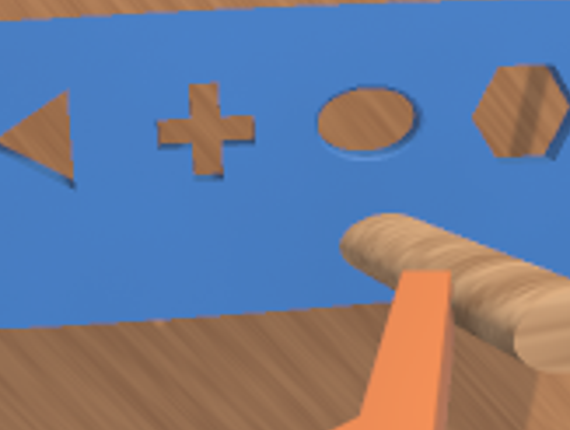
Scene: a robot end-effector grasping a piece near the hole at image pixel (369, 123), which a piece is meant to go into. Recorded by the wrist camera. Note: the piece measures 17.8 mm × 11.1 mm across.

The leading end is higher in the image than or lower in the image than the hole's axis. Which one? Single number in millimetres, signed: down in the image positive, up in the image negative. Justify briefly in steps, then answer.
Leading end at [384, 243], hole at [369, 123]
Gap along the axis ≈ 15.0 mm
Pushed straight in, it lands at [372, 224]
Its miss has a component of 100.9 px down in the image
Scale that way ≈ 4.97 px/mm
Offset = 100.9 / 4.97 = 20.3 mm
Answer: 20.3
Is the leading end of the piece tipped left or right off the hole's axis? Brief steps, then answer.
Leading end at [384, 243]
50 mm back along its center line: [508, 301]
If it were straight, that would be at [441, 330]
The difference has a component of 68.9 px right
At about 6.75 px/mm, that's 68.9 / 6.75 = 10.2 mm
Its tail end leans asin(10.2 / 50) = 12° that way, so its leading end points left
Answer: Left
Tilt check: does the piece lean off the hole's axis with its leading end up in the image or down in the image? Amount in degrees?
Down, 4 degrees
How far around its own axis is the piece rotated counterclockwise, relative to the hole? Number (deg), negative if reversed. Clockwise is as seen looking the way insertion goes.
-1
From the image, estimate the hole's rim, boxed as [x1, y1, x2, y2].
[318, 88, 419, 157]
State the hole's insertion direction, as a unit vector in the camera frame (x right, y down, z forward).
[-0.29, -0.15, 0.95]
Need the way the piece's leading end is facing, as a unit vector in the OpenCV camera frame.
[-0.48, -0.07, 0.88]
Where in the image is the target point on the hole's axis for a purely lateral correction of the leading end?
[381, 135]
